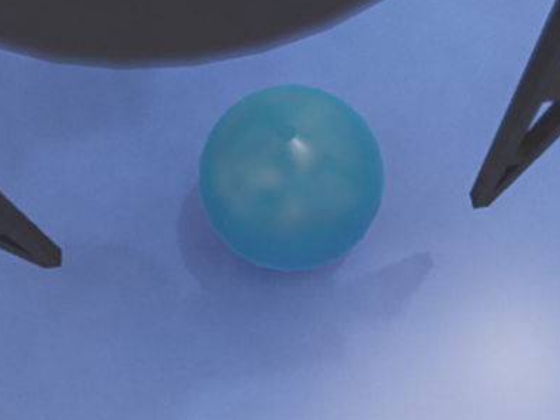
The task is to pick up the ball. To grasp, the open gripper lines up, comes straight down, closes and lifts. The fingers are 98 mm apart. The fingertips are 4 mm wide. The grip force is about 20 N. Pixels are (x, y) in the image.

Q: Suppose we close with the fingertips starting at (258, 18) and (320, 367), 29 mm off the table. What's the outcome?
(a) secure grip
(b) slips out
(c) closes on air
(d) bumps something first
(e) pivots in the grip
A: a
